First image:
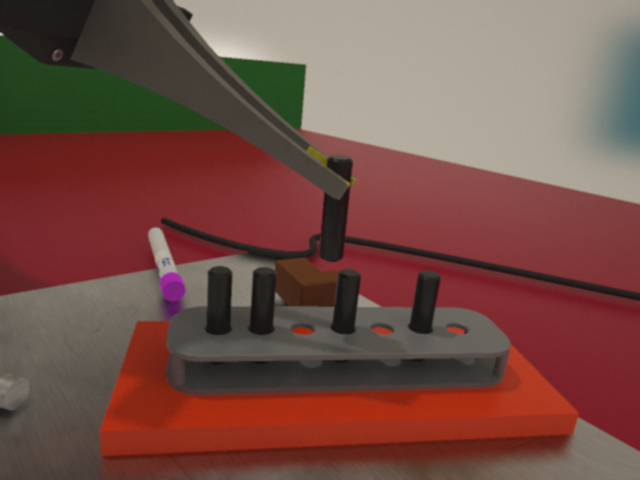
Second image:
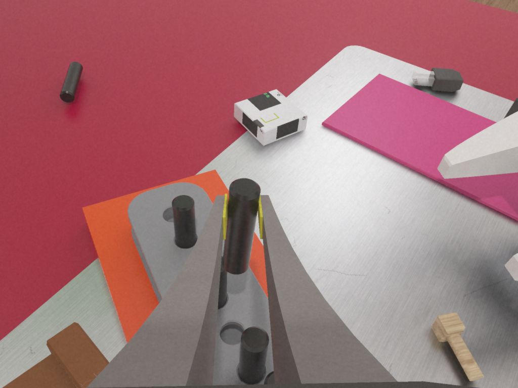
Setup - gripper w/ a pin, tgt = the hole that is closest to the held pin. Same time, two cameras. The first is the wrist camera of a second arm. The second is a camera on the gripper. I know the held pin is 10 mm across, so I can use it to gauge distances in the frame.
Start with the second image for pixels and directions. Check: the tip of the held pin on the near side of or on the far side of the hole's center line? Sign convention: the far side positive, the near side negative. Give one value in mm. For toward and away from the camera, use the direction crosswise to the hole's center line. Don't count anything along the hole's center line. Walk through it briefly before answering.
The second image: tip at (235, 265), hole at (232, 332)
The first image: tip at (330, 258), hole at (302, 328)
Let g be the gap along the axis, d the offset away from the second image's camera, and s the offset to the right in the second image
s ≈ 0.2 mm
In the second image it looks 24.3 mm out along the axis: 0.47 g + 0.88 d = 24.3
In the first image it looks 28.9 mm out along the axis: 0.88 g - 0.14 d - 0.46 s = 28.9
Solving: g = 34.4 mm, d = 9.2 mm
Final answer: 9.2
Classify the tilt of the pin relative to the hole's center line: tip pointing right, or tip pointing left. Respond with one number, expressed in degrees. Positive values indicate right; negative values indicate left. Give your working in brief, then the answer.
Tip at (235, 265)
30 mm back along its center line: (242, 211)
If it were straight, that would be at (238, 211)
The difference has a component of 4.1 px right
At about 3.02 px/mm, that's 4.1 / 3.02 = 1.4 mm
Its back end leans asin(1.4 / 30) = 3° that way, so its tip points left
Final answer: -3
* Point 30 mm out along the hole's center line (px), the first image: (308, 263)
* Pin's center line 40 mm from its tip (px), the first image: (340, 161)
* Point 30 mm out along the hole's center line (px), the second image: (234, 292)
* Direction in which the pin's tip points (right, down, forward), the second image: [-0.11, 0.70, 0.71]
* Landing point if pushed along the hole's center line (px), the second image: (233, 312)
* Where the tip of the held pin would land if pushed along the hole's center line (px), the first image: (322, 332)
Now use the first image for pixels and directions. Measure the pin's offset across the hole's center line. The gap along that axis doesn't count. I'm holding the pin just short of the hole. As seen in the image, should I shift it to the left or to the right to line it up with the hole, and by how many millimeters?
To the left, 8.8 mm
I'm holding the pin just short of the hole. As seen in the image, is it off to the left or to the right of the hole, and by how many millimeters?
To the right, 8.8 mm
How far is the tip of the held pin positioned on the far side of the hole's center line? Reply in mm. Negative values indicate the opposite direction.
-2.6
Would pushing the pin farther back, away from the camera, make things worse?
No
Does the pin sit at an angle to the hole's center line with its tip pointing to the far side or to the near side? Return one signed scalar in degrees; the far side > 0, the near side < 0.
3
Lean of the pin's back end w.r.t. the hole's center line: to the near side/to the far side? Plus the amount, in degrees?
Near side, 3°
